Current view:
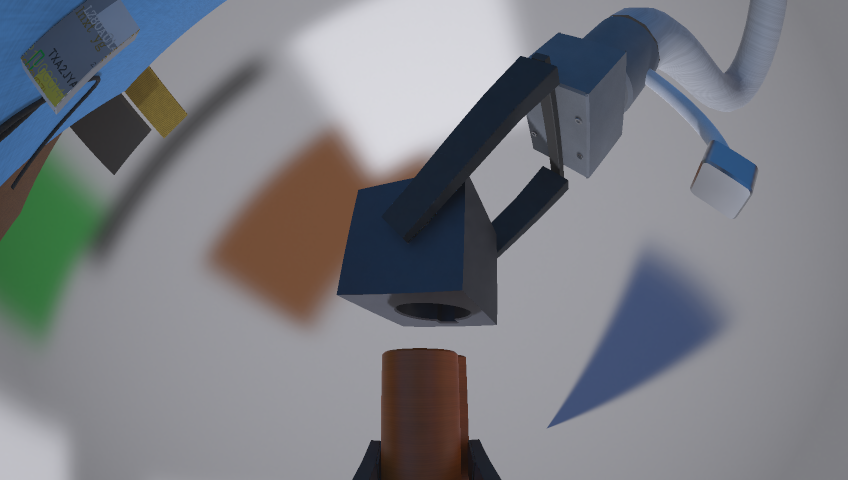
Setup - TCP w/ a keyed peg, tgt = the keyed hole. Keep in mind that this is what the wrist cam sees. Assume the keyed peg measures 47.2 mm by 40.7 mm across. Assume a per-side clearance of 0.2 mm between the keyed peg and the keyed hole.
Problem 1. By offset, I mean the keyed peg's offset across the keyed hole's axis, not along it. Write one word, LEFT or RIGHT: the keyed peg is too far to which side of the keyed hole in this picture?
LEFT

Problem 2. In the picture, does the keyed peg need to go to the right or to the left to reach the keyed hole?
It needs to go to the right.

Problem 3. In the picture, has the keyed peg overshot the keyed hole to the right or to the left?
It has overshot to the left.

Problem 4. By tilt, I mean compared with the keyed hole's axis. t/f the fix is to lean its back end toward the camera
false

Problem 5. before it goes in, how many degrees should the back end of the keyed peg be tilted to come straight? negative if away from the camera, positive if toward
-3°

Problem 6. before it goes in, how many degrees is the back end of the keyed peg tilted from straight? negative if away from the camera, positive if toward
+3°

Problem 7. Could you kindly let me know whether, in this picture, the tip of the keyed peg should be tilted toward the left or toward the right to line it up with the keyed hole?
The tip should be tilted toward the right.
